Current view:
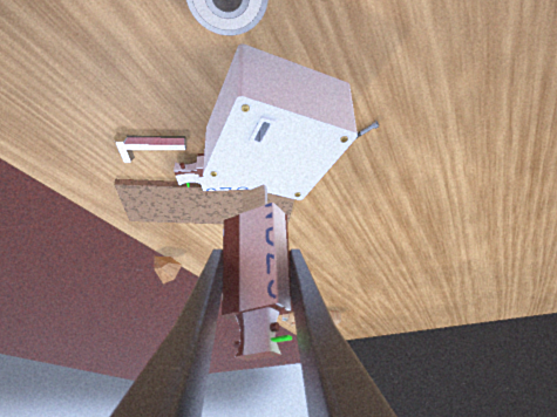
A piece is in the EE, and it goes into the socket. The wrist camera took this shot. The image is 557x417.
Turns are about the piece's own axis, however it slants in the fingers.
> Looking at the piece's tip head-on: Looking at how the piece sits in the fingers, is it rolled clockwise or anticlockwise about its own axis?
Clockwise
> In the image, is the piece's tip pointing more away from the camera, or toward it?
Away
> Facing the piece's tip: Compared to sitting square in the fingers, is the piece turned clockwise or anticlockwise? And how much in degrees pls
Clockwise, 32 degrees
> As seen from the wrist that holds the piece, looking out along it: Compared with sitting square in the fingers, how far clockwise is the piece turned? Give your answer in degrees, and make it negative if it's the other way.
-32
